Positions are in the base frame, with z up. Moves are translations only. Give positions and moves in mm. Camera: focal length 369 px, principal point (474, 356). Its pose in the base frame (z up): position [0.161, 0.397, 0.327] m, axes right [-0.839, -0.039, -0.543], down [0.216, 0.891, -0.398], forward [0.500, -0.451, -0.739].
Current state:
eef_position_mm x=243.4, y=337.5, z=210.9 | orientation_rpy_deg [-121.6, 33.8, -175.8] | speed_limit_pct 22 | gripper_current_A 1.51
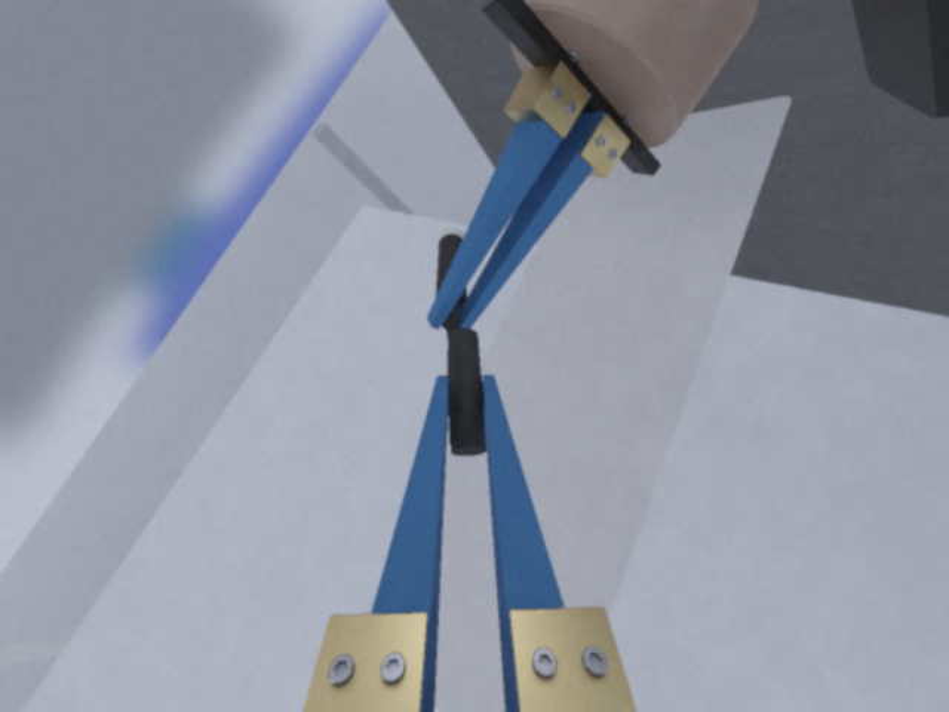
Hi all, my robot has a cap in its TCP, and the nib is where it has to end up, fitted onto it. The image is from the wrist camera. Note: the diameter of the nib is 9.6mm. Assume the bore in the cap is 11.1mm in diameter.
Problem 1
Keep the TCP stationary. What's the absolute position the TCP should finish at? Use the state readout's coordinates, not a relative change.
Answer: x=243.4, y=337.5, z=210.9
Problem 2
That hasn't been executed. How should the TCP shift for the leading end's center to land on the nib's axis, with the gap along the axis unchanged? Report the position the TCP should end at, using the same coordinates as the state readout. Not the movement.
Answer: x=250.6, y=338.7, z=210.4
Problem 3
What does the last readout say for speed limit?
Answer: 22%
